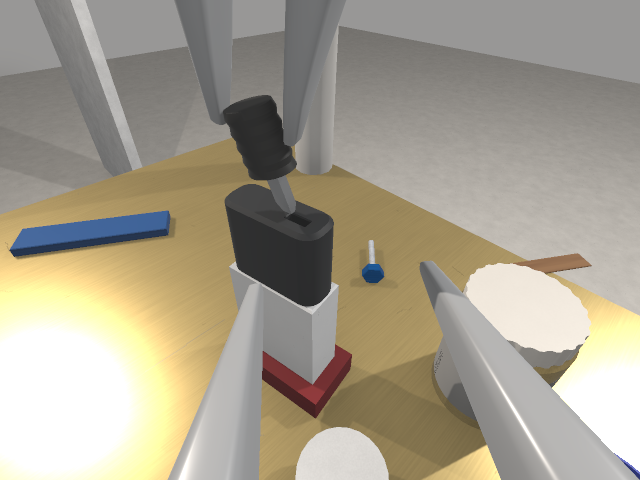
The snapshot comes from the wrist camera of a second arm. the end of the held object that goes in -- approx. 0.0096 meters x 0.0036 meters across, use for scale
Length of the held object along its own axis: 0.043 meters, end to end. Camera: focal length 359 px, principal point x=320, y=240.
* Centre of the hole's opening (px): x=297, y=219
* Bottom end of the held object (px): x=289, y=211
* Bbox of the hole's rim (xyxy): [284, 212, 310, 226]
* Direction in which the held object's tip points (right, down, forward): [0.28, 0.78, 0.56]
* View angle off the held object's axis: 62°
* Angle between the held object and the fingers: 25°
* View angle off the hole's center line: 54°
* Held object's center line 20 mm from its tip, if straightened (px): x=286, y=165

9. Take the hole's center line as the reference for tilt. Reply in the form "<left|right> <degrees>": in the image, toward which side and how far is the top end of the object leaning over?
left 16

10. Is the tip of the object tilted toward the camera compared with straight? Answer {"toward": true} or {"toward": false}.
{"toward": true}

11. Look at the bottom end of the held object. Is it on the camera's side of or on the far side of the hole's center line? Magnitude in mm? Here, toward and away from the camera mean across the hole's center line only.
3.2 mm to the far side

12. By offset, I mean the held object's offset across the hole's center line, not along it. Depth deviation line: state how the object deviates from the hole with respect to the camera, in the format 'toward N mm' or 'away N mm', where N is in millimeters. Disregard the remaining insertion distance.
away 3.2 mm

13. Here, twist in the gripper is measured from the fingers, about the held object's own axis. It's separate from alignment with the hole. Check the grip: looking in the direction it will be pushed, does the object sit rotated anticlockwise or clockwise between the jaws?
It sits rotated clockwise between the jaws.

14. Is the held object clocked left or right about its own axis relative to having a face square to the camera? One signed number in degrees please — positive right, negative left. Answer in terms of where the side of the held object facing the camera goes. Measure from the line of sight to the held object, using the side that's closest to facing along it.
25
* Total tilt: 17°
